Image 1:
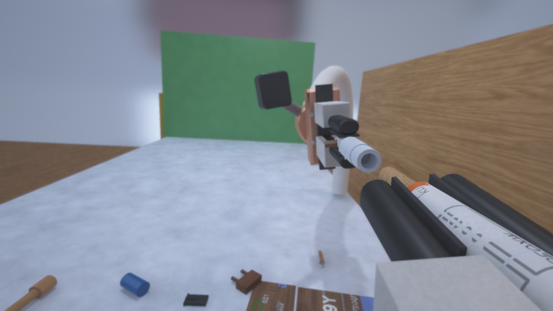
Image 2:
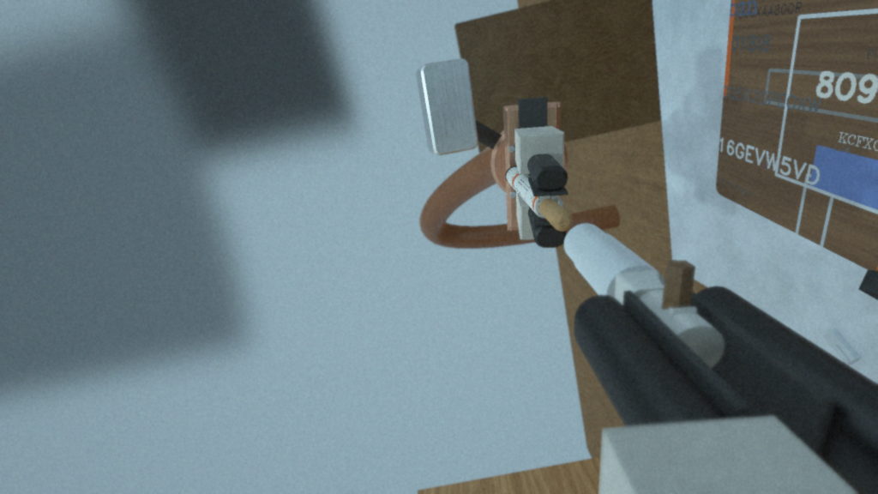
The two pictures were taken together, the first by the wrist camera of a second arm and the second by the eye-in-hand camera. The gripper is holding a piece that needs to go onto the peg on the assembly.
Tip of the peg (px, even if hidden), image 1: (386, 174)
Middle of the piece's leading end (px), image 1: (369, 161)
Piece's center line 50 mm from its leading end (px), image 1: (347, 145)
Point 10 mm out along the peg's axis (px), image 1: (378, 168)
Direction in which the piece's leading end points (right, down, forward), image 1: [0.00, 0.22, -0.98]
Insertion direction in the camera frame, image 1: [0.00, 0.21, -0.98]
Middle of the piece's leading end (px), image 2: (583, 242)
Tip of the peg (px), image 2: (564, 222)
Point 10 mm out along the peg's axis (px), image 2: (571, 229)
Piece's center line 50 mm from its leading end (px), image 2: (649, 305)
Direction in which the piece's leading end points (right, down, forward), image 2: [-0.01, -0.32, 0.95]
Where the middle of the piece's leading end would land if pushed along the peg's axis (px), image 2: (563, 223)
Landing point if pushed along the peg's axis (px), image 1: (386, 173)

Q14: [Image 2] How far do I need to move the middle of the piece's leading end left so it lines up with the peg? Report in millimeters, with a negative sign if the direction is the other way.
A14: 0

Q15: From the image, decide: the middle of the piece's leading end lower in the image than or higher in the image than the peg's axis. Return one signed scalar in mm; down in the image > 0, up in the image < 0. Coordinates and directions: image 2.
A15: 0

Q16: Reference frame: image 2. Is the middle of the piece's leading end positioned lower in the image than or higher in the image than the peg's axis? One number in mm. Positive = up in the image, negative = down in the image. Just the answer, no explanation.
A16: 0
